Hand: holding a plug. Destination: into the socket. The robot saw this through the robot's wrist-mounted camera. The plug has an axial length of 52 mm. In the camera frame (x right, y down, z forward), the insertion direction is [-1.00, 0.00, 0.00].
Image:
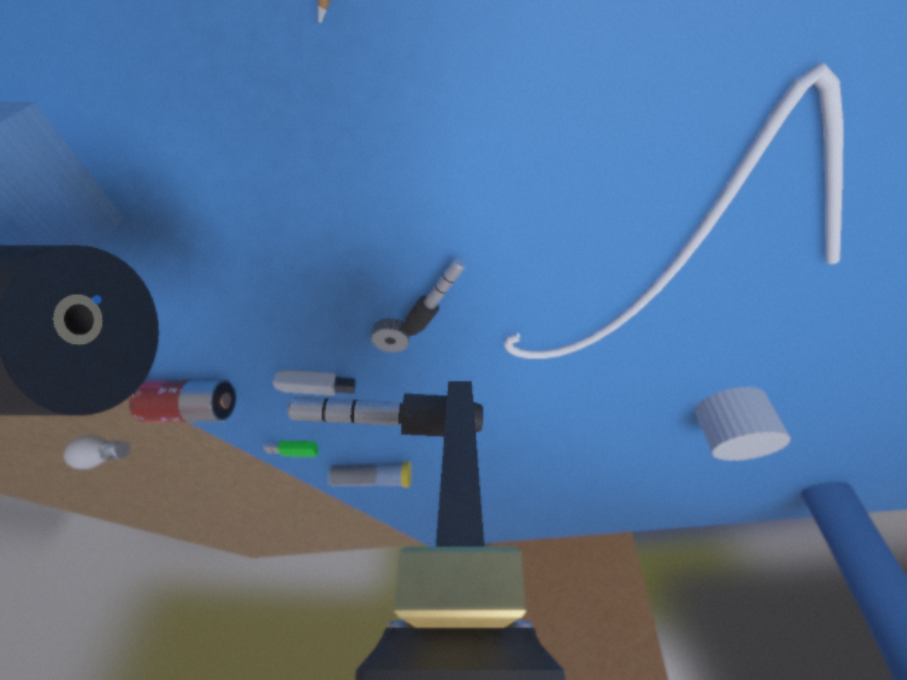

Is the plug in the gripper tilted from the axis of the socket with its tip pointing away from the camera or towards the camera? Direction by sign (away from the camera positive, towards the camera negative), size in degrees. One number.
-4.5

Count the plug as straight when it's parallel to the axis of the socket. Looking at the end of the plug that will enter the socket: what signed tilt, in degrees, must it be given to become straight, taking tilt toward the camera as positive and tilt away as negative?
-4.5°

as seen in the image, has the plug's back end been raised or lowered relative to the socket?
it's been lowered.

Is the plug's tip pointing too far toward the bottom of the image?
No

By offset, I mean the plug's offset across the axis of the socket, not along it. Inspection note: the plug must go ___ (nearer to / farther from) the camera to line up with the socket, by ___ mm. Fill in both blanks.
Nearer to, 18.2 mm

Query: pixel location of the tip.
(290, 407)

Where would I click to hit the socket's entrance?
(79, 319)

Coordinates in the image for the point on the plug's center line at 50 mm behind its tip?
(475, 417)

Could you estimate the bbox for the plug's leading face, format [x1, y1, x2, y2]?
[287, 399, 293, 416]

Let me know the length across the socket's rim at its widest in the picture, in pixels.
32 px

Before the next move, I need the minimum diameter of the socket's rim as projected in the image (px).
30 px

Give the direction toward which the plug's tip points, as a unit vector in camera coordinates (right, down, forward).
[-1.00, -0.07, -0.07]

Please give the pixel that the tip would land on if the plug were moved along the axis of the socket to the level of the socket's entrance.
(138, 407)
